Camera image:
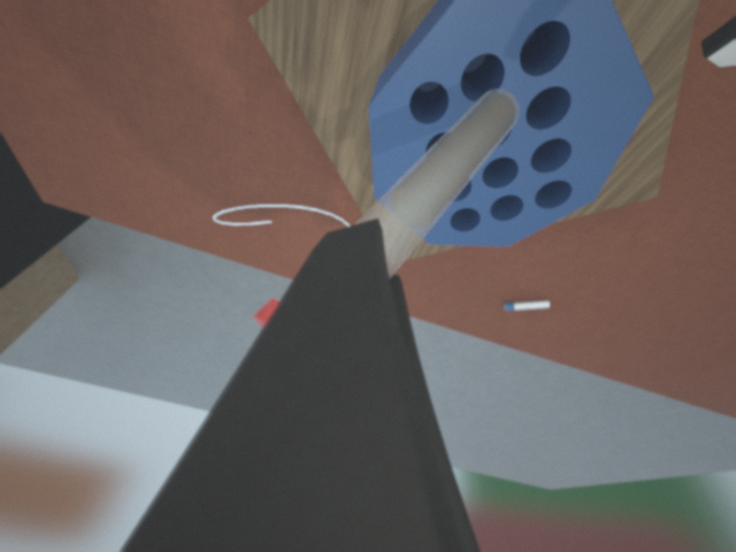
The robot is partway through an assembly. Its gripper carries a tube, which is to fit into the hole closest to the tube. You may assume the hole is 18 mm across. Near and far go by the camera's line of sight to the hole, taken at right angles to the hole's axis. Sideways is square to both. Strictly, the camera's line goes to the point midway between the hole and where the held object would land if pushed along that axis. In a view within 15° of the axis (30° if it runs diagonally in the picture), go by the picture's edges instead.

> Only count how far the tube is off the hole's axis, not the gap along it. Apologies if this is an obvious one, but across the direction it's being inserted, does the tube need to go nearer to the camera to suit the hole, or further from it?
nearer
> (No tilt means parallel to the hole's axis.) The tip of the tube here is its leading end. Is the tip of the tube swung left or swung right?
It's swung right.
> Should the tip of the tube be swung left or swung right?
It should be swung left.
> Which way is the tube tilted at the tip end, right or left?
Right
